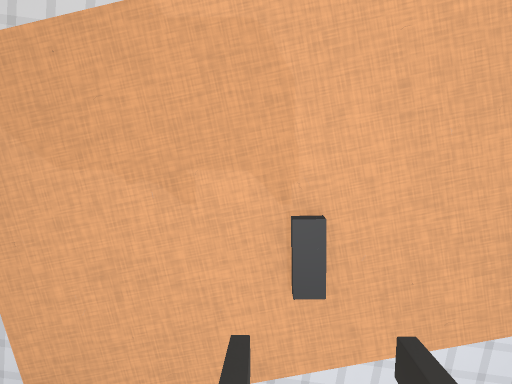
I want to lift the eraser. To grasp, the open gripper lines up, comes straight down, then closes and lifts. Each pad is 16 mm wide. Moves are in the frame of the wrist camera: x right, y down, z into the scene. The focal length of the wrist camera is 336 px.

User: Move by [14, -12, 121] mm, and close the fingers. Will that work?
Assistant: Yes

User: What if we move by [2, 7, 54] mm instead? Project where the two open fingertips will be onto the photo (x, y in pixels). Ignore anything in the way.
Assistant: [255, 319] and [356, 320]

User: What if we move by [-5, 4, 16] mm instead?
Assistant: [238, 347] and [366, 349]
